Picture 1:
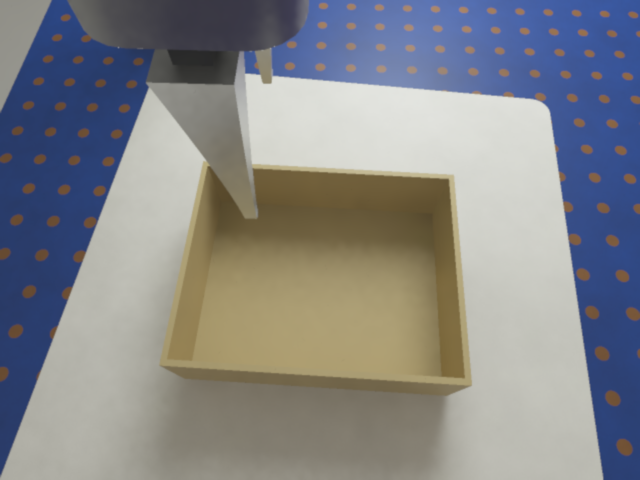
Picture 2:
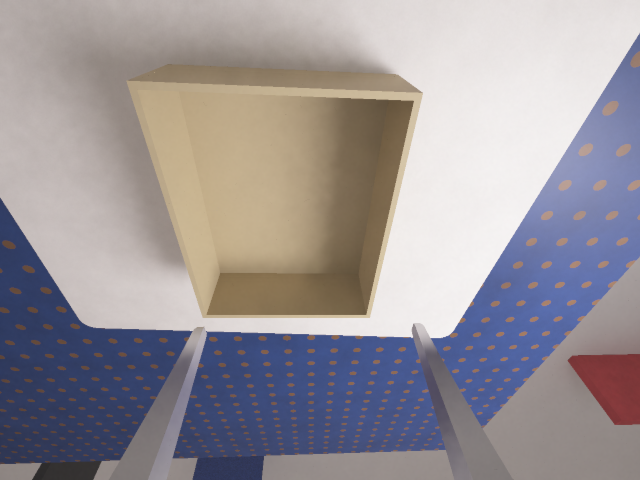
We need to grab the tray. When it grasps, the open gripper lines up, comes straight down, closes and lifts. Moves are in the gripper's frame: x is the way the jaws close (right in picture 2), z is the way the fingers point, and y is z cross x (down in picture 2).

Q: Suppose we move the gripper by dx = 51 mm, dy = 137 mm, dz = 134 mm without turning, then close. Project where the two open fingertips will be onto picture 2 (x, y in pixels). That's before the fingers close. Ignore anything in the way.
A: [320, 296] and [396, 295]

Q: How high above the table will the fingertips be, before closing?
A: 24 mm

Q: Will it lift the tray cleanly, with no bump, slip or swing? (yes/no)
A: no

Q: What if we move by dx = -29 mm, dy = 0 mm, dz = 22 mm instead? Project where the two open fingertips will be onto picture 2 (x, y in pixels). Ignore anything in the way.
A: [152, 287] and [334, 284]

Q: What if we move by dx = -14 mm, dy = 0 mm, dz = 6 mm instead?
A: [172, 317] and [373, 314]

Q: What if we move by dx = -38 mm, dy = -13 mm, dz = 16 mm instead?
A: [111, 276] and [314, 274]

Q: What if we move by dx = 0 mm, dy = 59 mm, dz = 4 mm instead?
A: [233, 391] and [386, 387]
